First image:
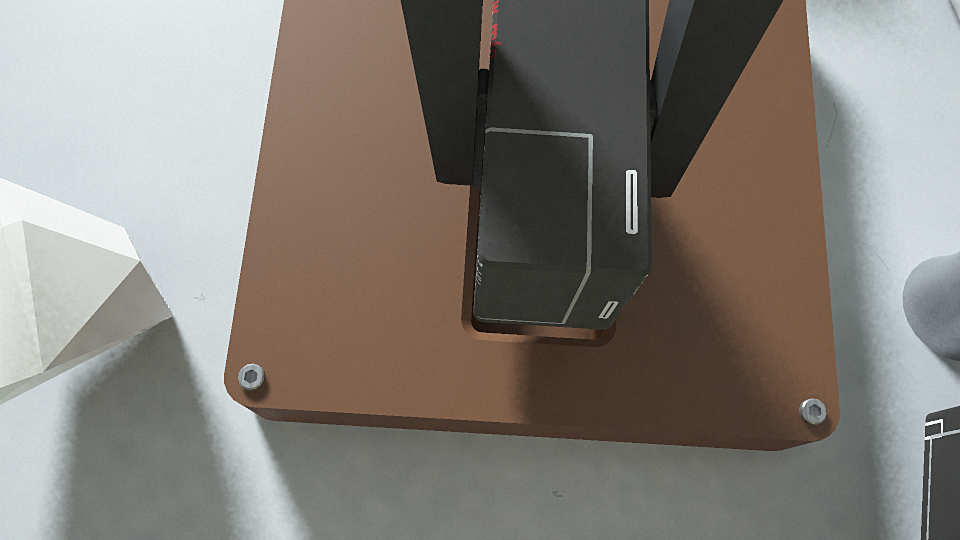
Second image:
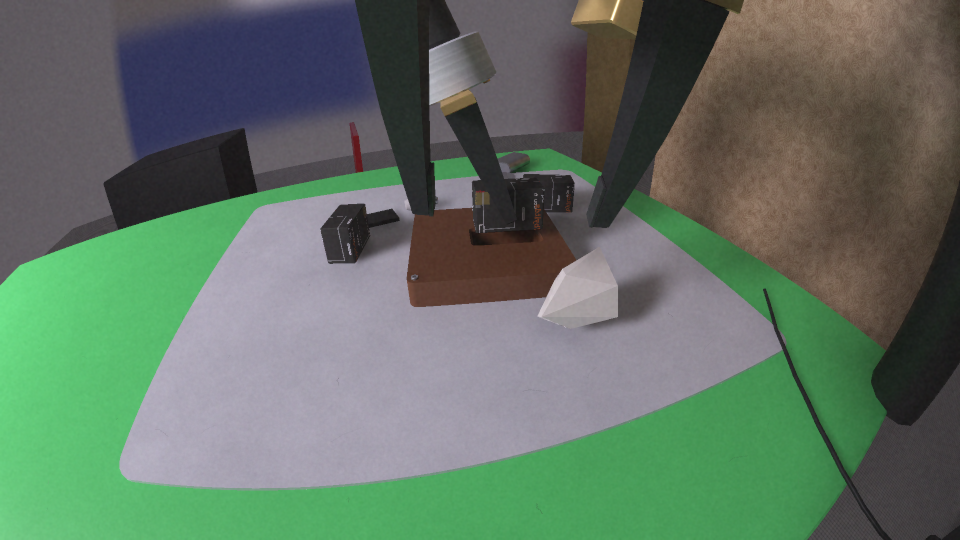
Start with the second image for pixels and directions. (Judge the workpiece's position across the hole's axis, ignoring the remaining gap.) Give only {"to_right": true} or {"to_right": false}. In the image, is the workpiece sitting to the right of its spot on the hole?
{"to_right": true}

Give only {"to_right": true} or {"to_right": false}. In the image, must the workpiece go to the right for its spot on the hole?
{"to_right": false}

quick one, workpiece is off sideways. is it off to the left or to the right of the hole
to the right
